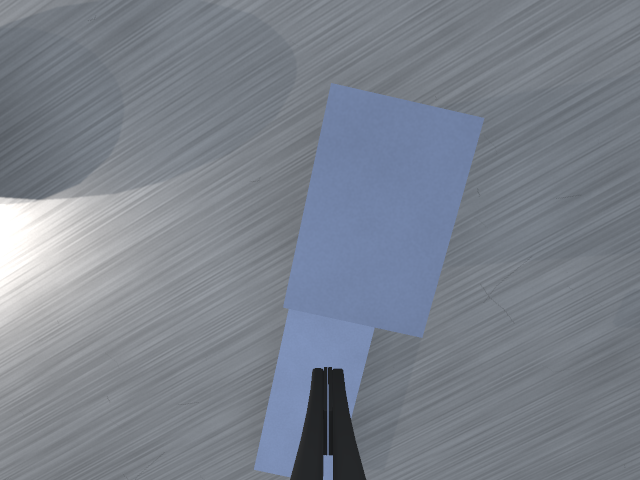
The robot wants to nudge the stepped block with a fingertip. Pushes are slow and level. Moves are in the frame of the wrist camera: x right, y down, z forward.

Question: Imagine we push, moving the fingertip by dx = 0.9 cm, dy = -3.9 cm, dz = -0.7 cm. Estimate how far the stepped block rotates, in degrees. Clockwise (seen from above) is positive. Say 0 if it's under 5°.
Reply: 0

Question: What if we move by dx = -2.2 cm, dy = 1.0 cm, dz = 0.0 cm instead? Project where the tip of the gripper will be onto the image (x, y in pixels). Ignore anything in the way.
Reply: [258, 420]

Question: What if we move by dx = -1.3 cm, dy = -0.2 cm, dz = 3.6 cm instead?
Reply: [294, 348]

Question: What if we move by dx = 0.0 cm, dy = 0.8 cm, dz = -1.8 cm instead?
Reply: [329, 446]

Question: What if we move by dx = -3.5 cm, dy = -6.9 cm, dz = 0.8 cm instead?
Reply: [221, 169]

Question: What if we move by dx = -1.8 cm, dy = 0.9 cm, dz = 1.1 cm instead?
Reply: [274, 400]

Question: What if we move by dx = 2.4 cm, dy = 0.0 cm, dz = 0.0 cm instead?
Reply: [406, 387]

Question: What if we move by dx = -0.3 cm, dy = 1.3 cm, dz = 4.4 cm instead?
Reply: [317, 378]
